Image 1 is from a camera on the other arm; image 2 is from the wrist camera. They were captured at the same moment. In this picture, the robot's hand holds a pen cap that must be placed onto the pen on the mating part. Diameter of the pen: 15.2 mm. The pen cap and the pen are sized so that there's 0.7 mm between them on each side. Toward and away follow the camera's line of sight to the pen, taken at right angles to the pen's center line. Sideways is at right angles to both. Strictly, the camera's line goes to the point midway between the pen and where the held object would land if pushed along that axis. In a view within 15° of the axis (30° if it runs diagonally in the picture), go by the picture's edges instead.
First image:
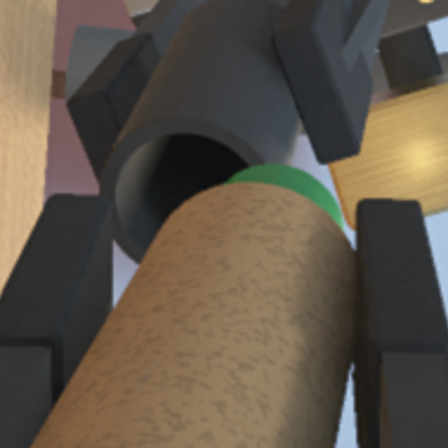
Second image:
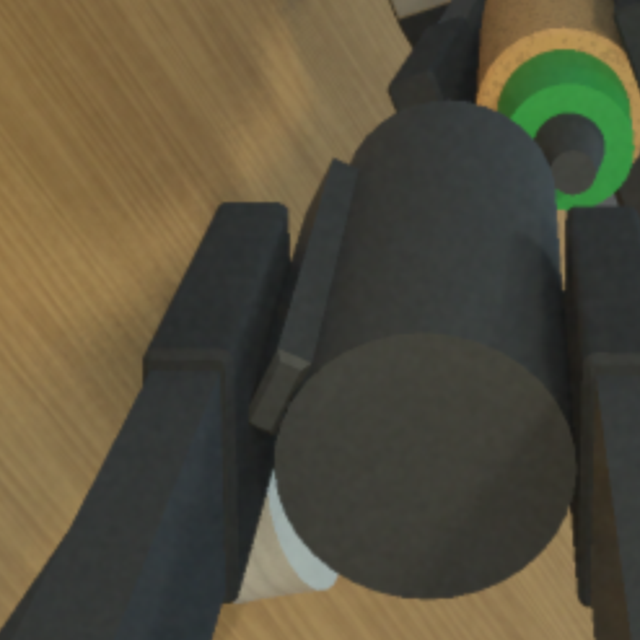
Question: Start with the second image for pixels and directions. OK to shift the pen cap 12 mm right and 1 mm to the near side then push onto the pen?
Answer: Not yet. Swing the pen cap's back end 6° to the near side, pivoting on its leading end. Then make that move, and push it straight on.
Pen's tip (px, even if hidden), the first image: [288, 198]
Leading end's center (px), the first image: [188, 202]
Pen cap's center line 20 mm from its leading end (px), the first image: [216, 129]
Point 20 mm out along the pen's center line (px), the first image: [311, 137]
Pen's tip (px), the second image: [572, 172]
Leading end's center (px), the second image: [449, 199]
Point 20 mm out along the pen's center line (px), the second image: [584, 244]
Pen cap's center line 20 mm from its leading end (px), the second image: [440, 300]
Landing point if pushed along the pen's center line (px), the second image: [450, 184]
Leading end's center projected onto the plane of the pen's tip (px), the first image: [179, 217]
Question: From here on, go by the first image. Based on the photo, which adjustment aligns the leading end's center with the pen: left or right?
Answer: Right
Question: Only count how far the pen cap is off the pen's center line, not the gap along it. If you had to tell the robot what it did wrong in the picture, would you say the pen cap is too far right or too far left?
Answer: I'd say it's too far left.
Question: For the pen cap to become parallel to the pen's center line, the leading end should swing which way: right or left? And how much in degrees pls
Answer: Left, 4°
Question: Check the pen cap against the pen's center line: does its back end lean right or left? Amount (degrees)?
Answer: Left, 4°
